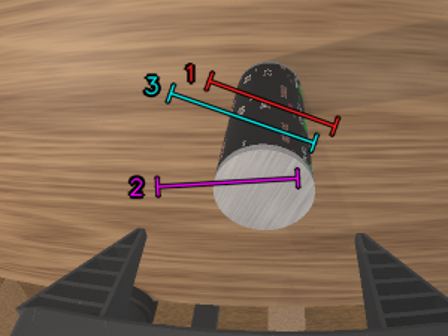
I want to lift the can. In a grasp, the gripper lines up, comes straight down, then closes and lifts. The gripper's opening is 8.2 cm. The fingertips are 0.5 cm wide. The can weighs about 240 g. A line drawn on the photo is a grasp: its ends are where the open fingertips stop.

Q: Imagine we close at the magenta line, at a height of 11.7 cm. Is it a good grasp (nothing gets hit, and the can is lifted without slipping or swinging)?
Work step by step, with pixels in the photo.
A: Open fingertips: (157, 186) and (297, 178)
Way in: a finger hits the can at (298, 193).
Answer: No.
